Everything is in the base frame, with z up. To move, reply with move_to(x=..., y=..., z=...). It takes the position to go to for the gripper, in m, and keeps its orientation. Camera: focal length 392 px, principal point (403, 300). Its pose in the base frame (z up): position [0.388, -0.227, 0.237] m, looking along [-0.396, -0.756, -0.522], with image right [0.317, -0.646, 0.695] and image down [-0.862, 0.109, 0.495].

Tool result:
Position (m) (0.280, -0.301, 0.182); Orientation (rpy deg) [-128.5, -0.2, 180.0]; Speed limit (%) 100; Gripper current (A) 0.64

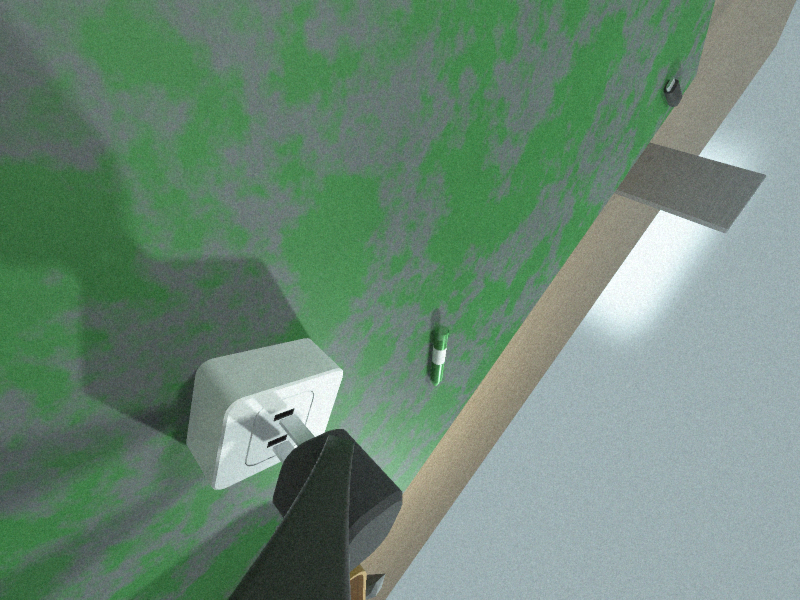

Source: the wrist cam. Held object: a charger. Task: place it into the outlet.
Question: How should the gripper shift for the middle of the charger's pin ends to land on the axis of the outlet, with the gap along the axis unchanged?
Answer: move_to(x=0.280, y=-0.301, z=0.182)

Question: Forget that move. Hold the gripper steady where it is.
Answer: move_to(x=0.280, y=-0.301, z=0.182)
